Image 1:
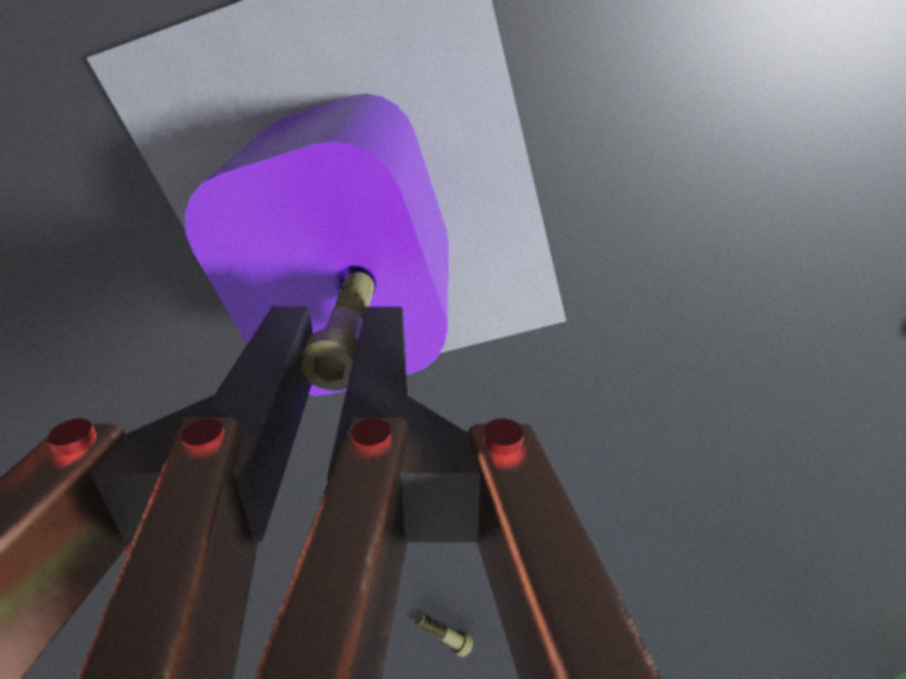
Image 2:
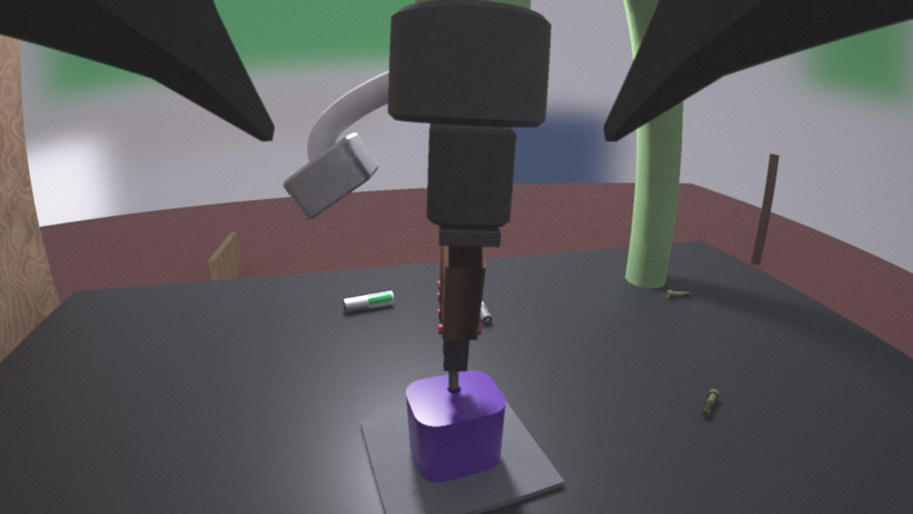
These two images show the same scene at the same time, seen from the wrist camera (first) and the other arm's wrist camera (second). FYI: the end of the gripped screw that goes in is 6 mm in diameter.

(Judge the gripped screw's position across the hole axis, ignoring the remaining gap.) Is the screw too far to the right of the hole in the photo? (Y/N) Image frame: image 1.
Y
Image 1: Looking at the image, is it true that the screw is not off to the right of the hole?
No
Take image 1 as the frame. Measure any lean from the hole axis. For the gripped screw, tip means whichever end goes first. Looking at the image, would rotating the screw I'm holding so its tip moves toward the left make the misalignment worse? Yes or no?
No
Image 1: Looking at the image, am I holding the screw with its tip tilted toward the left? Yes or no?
No
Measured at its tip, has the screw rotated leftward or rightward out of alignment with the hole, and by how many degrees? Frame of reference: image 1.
Rightward, 1.9°
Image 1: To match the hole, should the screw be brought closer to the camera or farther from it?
Farther
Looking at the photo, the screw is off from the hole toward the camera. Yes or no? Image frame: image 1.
Yes
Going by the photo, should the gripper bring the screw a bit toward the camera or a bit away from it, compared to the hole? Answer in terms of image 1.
A bit away from the camera, 0.6 mm.
